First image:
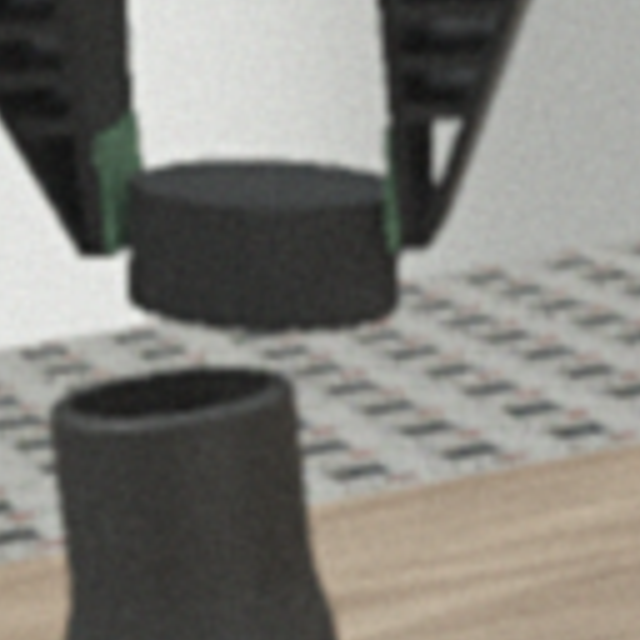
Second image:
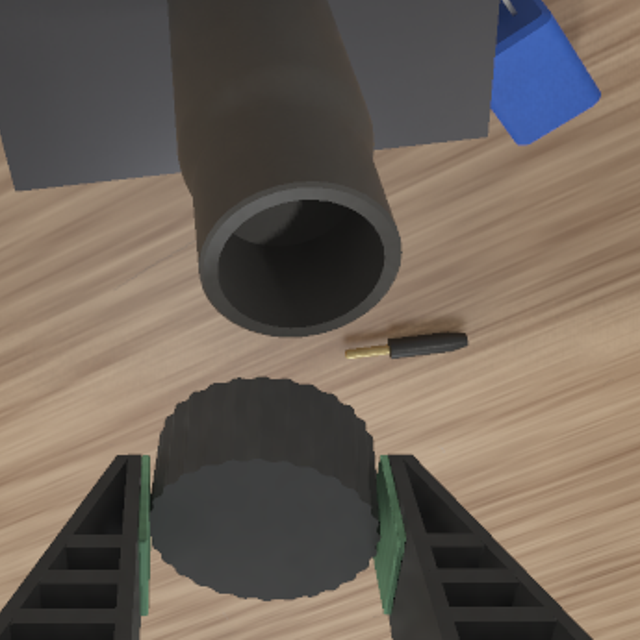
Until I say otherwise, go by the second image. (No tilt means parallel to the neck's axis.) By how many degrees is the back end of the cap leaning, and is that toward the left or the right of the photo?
8°, toward the left.

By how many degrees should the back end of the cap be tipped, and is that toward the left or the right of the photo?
8°, toward the right.

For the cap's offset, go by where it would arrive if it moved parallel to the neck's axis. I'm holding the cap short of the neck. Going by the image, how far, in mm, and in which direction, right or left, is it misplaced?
9.2 mm, left

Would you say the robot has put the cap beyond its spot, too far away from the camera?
Yes
